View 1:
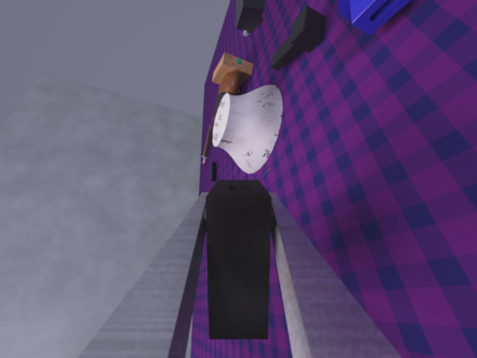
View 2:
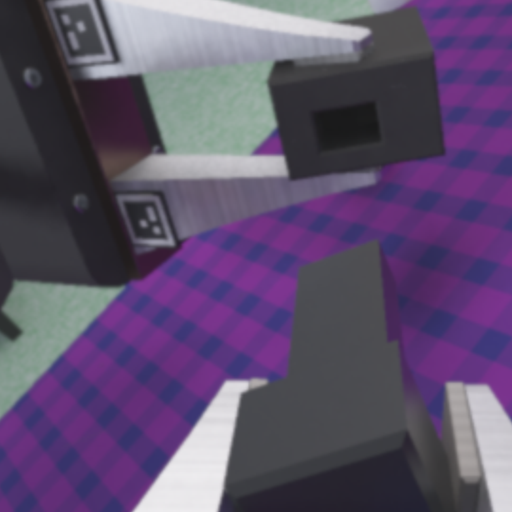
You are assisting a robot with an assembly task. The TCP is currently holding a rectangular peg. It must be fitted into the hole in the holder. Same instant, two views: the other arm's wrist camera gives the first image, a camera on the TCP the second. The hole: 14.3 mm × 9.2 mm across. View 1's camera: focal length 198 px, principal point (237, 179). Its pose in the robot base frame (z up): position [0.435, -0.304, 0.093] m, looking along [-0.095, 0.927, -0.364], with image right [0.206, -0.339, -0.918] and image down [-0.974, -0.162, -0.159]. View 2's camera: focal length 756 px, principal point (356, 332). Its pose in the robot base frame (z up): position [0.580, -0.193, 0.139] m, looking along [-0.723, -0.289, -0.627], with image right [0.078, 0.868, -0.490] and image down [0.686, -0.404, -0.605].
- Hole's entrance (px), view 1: (241, 186)
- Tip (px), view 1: (249, 20)
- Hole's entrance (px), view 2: (347, 128)
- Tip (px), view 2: (347, 274)
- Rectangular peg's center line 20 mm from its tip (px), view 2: (348, 344)
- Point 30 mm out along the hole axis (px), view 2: (346, 175)
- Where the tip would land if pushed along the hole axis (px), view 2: (350, 140)
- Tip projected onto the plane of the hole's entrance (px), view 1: (247, 186)
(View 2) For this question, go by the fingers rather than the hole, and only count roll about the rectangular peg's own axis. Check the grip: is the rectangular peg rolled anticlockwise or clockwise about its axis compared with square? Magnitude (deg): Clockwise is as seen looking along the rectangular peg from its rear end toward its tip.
22 deg anticlockwise
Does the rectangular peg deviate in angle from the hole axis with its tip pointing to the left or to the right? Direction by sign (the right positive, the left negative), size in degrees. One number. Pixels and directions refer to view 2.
-1
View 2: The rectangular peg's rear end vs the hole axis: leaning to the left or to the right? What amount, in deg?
1 deg right
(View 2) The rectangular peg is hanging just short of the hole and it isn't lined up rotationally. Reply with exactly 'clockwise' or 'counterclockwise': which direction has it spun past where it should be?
counterclockwise
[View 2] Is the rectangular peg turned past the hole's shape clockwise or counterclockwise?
counterclockwise
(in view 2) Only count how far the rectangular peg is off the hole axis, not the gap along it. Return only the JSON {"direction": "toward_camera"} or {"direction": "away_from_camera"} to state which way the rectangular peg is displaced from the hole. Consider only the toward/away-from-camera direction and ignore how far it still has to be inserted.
{"direction": "away_from_camera"}
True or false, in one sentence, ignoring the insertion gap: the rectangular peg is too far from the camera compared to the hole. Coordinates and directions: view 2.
True, it is too far from the camera.
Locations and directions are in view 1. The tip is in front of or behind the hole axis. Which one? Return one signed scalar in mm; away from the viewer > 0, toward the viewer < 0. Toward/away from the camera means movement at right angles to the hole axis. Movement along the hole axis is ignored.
0.2
